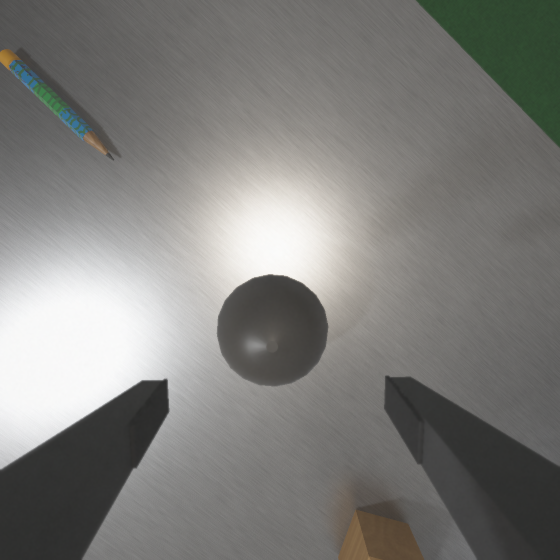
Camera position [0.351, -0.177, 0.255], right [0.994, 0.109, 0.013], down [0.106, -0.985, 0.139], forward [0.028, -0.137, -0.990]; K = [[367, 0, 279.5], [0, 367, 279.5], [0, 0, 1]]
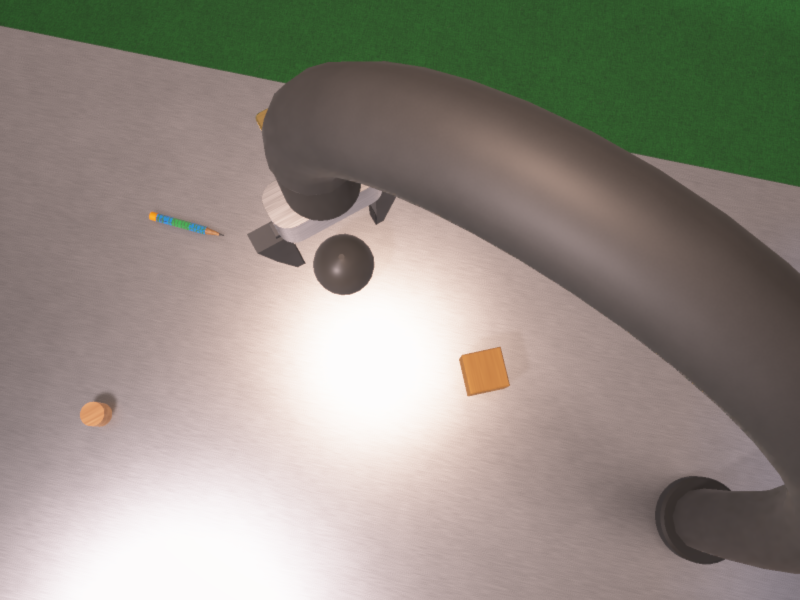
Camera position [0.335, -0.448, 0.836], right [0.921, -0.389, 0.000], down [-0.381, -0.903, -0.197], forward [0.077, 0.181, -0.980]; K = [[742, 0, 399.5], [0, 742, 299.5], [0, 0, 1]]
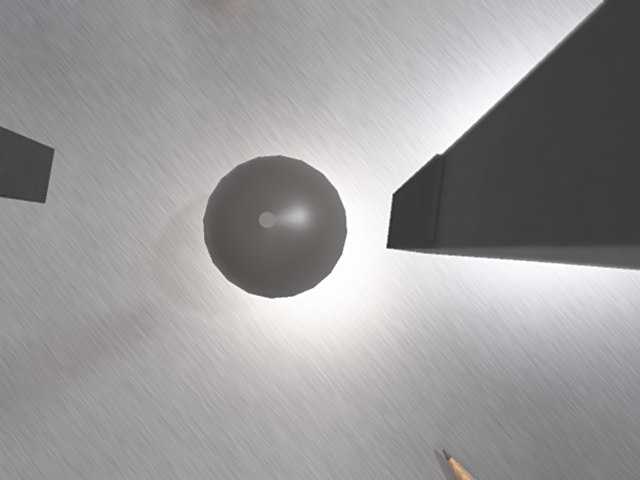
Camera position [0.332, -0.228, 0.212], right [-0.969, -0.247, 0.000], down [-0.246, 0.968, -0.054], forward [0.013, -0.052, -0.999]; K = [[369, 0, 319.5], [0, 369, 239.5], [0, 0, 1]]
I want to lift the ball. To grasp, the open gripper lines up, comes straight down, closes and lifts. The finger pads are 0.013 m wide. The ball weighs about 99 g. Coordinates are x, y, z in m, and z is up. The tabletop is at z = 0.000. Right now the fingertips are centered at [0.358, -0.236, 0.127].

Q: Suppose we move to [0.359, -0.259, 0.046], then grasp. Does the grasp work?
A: No

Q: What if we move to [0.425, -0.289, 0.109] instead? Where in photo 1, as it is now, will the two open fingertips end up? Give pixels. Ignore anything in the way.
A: [324, 502] and [502, 499]

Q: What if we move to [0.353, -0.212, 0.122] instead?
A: [162, 324] and [374, 322]

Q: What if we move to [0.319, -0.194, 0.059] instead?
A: [136, 255] and [285, 254]

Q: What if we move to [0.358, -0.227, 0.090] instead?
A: [193, 340] and [363, 338]
